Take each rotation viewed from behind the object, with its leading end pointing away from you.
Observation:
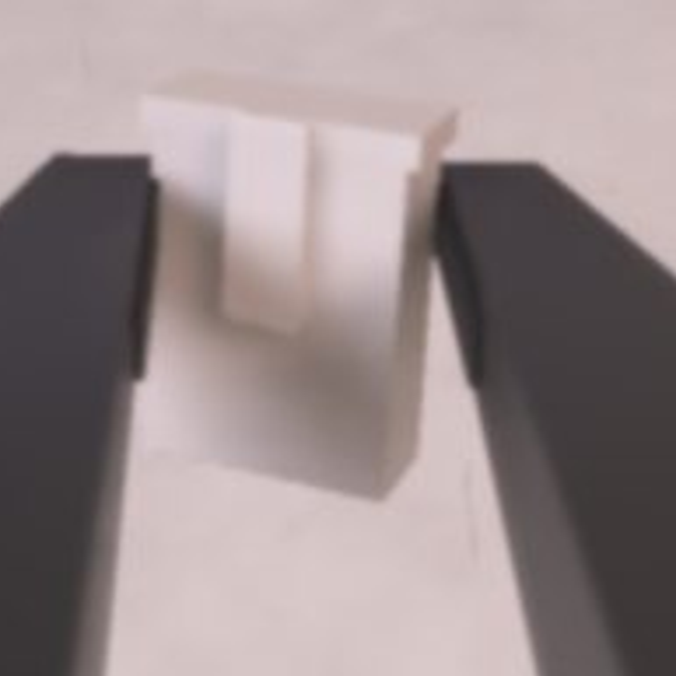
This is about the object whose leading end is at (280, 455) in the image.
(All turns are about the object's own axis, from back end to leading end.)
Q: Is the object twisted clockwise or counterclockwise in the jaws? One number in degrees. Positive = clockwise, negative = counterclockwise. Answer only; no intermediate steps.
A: 23
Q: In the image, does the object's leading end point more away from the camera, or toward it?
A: away
